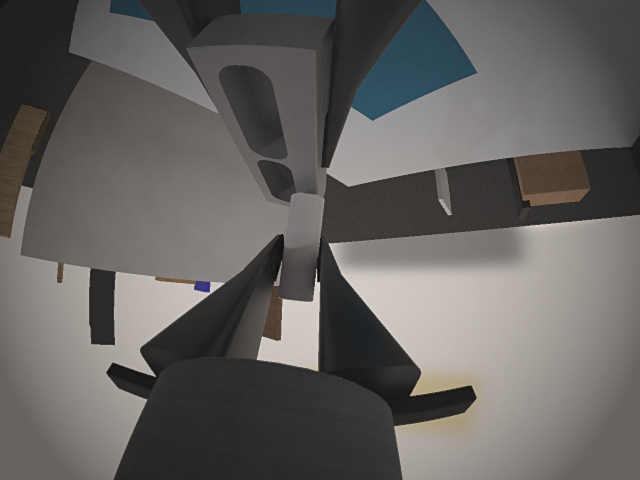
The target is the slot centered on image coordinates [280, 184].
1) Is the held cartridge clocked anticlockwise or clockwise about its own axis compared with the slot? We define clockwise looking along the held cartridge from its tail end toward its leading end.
Clockwise
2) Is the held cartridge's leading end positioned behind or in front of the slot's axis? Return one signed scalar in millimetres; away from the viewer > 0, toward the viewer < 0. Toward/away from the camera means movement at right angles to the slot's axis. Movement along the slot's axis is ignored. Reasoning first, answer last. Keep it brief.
Leading end at [304, 207], slot at [280, 184]
Gap along the axis ≈ 5.1 mm
Pushed straight in, it lands at [306, 200]
Its miss has a component of 6.3 px away from the viewer
Scale that way ≈ 0.55 px/mm
Offset = 6.3 / 0.55 = 11.5 mm
=> 11.5
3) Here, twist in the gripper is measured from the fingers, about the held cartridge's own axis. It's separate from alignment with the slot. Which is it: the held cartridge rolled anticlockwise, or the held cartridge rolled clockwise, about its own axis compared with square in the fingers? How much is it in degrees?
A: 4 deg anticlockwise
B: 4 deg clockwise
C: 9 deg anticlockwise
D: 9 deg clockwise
D
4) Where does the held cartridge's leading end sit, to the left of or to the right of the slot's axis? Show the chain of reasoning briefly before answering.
Leading end at [304, 207], slot at [280, 184]
Gap along the axis ≈ 5.1 mm
Pushed straight in, it lands at [306, 200]
Its miss has a component of 30.0 px to the right
Scale that way ≈ 1.62 px/mm
Offset = 30.0 / 1.62 = 18.5 mm
=> Right
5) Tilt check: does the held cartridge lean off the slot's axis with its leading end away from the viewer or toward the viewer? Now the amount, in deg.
1 deg toward
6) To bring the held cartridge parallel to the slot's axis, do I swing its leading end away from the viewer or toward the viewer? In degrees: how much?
1 deg away
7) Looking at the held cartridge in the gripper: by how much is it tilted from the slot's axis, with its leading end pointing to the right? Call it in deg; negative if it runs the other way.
-10
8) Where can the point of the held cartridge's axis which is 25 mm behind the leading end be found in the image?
[299, 246]
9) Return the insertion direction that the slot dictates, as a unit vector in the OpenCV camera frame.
[0.27, -0.94, 0.20]
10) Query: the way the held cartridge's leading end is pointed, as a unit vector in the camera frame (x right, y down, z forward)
[0.11, -0.98, 0.16]
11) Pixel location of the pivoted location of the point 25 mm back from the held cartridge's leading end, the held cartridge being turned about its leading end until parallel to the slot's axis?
[292, 244]
